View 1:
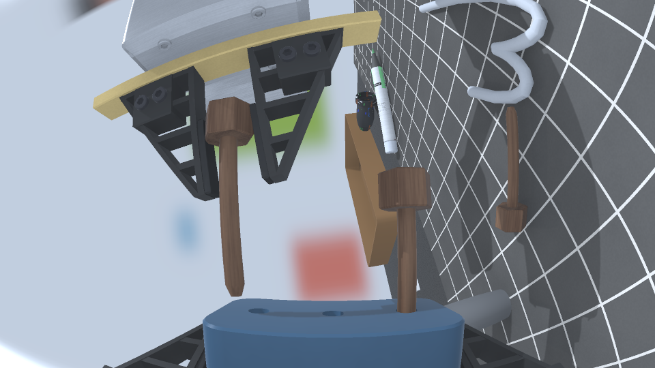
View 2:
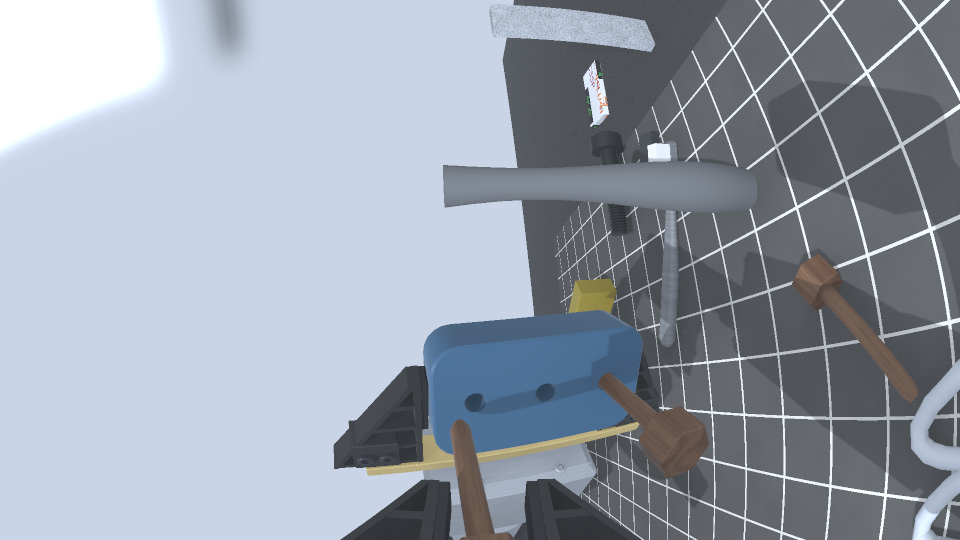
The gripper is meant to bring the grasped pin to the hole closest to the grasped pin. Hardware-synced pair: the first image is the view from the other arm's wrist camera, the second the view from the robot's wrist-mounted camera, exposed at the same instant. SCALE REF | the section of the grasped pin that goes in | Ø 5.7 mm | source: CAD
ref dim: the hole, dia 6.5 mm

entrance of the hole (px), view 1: (258, 310)
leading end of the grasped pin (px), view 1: (236, 295)
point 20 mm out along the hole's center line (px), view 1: (258, 244)
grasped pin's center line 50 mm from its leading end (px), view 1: (228, 130)
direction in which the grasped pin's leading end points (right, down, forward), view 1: [0.10, 0.98, -0.20]
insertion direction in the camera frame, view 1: [0.00, 0.98, -0.19]
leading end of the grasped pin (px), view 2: (459, 423)
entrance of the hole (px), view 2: (475, 402)
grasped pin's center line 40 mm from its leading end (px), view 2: (479, 530)
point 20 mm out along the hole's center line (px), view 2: (494, 443)
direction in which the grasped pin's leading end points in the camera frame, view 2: [-0.15, -0.23, 0.96]
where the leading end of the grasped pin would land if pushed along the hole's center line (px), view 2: (456, 414)
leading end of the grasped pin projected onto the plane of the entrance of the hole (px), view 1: (236, 311)
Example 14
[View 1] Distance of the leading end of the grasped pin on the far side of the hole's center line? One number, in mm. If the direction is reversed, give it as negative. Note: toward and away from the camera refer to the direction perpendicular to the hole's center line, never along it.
-1.5
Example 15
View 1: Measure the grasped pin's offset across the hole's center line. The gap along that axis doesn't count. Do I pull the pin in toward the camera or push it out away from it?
Push it out away from the camera, 1.5 mm.
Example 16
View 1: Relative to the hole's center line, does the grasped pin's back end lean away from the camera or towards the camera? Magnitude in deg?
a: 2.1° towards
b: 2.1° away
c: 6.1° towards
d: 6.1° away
b
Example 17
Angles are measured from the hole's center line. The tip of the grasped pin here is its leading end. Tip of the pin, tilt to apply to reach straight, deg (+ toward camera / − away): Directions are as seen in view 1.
-2.1°
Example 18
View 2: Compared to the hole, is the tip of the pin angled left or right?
Right.
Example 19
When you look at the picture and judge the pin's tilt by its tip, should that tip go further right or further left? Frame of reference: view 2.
The tip should go further left.
